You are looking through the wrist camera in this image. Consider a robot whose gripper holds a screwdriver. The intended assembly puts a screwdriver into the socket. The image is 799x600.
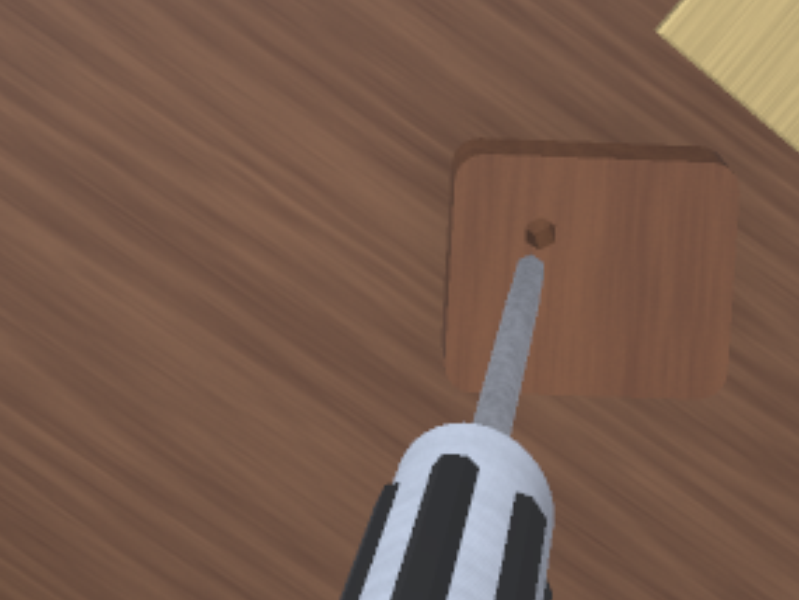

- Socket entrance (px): [540, 233]
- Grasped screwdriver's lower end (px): [531, 268]
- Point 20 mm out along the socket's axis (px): [563, 299]
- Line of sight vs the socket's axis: 27.1°
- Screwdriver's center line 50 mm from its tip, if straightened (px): [600, 491]
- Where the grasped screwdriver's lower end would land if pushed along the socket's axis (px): [525, 247]
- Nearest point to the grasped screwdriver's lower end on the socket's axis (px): [547, 253]
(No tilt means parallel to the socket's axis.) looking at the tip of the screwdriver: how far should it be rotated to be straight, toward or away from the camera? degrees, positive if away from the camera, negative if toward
-6.2°
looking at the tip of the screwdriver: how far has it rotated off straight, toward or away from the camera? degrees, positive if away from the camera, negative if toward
+6.2°
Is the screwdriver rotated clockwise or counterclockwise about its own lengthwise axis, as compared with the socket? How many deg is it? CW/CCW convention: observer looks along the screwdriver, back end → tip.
0.0°
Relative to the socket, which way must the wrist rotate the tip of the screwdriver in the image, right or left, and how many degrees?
Left, 14.2 degrees
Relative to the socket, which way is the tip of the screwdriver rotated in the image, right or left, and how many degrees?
Right, 14.2 degrees
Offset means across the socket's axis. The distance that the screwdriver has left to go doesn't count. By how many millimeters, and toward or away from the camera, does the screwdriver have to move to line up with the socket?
1.4 mm toward the camera.
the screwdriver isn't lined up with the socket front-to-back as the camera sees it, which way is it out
back, away from the camera
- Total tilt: 15.5°
